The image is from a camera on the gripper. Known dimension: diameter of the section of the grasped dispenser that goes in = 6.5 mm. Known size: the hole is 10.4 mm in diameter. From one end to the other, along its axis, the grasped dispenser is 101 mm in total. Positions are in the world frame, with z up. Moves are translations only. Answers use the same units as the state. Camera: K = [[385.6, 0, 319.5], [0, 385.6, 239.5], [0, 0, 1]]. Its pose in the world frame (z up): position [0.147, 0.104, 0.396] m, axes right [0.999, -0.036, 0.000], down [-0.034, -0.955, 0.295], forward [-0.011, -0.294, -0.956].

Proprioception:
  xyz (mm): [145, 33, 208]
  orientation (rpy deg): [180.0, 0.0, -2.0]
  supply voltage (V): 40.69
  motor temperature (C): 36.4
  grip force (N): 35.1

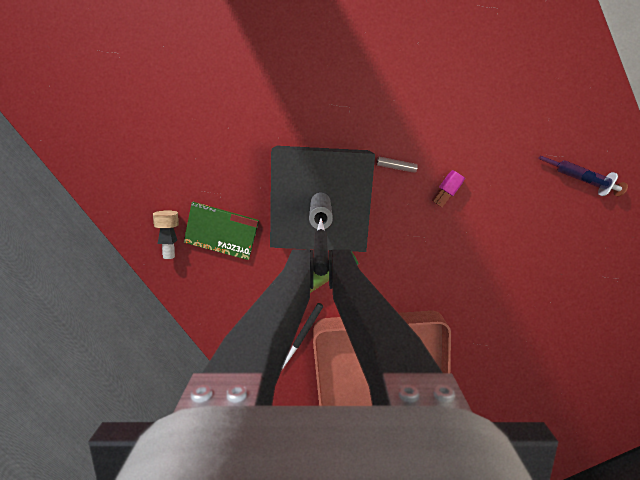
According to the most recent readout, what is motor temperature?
36.4 C
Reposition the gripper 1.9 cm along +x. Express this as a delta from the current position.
[19, 0, 0]
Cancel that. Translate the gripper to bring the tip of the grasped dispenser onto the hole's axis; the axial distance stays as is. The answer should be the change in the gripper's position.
[0, -2, 0]
